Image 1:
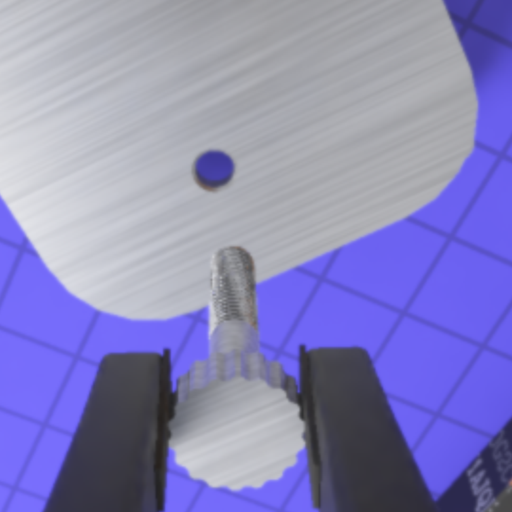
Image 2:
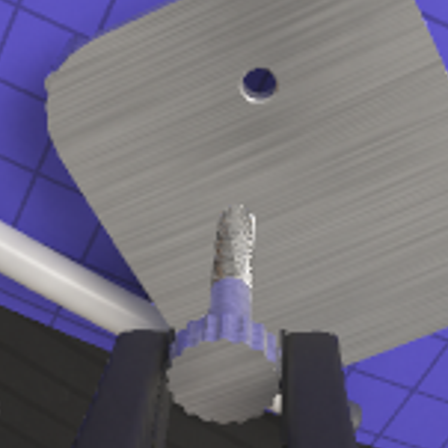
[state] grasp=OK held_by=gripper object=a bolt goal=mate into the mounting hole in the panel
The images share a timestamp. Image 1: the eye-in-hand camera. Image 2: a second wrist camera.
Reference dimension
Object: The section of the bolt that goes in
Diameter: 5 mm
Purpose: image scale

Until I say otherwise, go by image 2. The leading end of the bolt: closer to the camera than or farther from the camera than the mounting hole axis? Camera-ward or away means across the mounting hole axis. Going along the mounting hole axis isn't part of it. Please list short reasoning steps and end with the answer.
Image 2: tip at (237, 220), mounting hole at (259, 85)
Image 1: tip at (232, 264), mounting hole at (214, 170)
Let g be the gap along the axis, d the offset away from image 2's camera, and s the offset to the right in image 2
s ≈ -1.8 mm
In image 2 it looks 17.9 mm out along the axis: 0.41 g + 0.91 d + 0.01 s = 17.9
In image 1 it looks 10.3 mm out along the axis: 0.38 g - 0.92 d - 0.05 s = 10.3
Solving: g = 35.7 mm, d = 3.6 mm
Final answer: farther
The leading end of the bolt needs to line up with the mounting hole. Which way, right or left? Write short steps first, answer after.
Tip at (237, 220), mounting hole at (259, 85)
Gap along the axis ≈ 35.7 mm
Pushed straight in, it lands at (246, 104)
Its miss has a component of 11.1 px left
Scale that way ≈ 6.15 px/mm
Offset = 11.1 / 6.15 = 1.8 mm
Final answer: right
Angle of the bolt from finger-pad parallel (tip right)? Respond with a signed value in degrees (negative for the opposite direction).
0
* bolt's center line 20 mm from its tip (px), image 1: (234, 359)
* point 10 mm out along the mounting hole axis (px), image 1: (214, 199)
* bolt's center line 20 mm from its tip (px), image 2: (229, 312)
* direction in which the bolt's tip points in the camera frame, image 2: [0.01, -0.30, 0.95]
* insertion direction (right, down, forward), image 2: [0.01, -0.30, 0.95]
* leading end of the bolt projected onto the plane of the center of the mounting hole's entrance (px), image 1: (229, 146)
